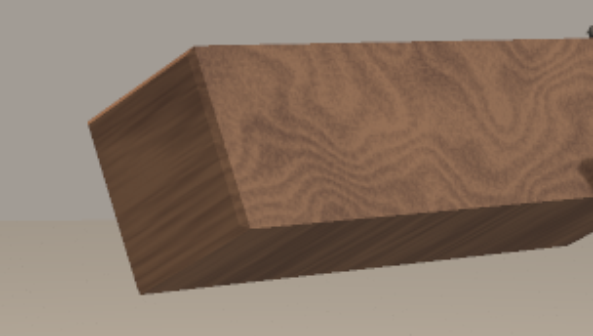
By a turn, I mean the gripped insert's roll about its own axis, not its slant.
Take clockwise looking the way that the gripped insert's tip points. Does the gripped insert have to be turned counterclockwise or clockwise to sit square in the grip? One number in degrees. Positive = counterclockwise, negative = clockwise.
31
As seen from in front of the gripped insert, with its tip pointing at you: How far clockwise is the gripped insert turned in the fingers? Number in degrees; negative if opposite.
-31
